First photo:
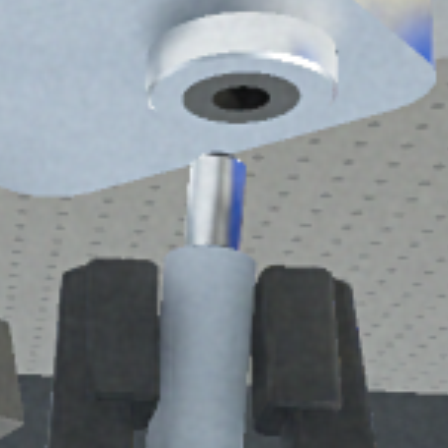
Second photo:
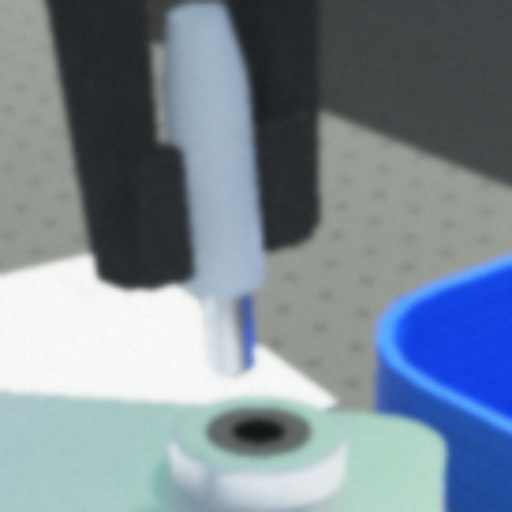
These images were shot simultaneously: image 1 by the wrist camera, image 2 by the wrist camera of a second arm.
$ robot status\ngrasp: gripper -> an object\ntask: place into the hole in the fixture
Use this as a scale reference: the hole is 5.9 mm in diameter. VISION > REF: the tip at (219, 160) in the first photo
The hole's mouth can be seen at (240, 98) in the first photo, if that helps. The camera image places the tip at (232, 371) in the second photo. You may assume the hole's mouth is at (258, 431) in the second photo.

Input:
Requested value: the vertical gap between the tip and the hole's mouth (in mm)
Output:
7.7
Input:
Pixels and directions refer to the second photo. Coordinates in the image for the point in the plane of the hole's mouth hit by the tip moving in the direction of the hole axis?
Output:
(232, 433)
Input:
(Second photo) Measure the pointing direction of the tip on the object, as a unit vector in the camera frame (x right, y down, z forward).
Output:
[0.12, 0.84, 0.53]
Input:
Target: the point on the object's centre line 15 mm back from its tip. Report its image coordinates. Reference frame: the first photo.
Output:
(207, 301)
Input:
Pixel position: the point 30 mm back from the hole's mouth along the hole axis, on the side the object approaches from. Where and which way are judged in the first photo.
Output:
(245, 383)
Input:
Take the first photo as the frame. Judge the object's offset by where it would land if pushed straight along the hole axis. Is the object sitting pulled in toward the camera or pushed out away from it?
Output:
Pulled in toward the camera, 1.9 mm.
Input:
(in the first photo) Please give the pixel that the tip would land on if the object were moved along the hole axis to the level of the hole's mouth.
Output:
(218, 91)
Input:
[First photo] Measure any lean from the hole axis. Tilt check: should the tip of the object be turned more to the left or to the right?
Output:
left
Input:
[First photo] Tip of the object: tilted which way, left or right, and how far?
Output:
5° to the right
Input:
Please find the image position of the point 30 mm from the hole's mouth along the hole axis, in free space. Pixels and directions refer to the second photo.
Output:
(261, 176)
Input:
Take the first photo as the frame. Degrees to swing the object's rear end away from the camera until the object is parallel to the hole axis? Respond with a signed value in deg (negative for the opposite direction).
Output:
+3
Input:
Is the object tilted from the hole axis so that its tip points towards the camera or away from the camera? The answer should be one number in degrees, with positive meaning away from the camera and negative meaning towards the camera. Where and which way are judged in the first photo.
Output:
+3
